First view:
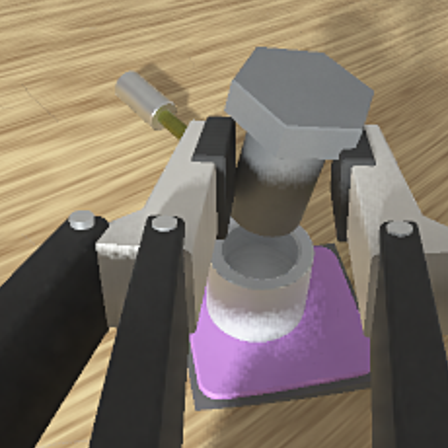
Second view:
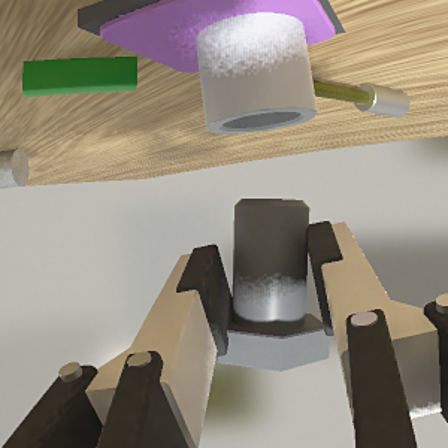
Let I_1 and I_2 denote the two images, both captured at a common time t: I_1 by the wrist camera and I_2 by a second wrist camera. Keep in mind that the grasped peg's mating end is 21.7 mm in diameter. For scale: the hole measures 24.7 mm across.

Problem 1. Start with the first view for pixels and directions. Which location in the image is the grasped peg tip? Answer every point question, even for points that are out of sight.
(263, 212)
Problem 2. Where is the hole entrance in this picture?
(260, 247)
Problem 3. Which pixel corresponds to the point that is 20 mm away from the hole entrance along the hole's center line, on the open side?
(264, 203)
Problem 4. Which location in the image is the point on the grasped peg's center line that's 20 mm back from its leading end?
(280, 161)
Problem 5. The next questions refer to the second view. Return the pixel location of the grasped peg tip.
(272, 199)
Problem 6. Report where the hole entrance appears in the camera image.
(262, 122)
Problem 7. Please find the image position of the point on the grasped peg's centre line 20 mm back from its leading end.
(270, 268)
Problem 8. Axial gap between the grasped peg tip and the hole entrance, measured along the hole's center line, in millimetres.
24.4 mm
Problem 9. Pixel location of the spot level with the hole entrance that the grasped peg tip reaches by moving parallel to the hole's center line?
(260, 117)
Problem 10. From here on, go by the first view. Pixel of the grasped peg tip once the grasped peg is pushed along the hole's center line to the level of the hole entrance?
(258, 267)
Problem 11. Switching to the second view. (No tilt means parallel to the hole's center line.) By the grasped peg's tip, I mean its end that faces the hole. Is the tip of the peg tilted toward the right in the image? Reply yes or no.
yes
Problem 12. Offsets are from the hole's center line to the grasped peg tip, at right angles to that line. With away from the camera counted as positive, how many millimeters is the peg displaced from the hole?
-8.4 mm
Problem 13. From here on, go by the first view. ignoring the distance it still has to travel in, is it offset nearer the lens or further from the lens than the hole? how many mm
nearer the lens, 8.4 mm
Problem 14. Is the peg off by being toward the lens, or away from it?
Toward the lens, 8.4 mm.
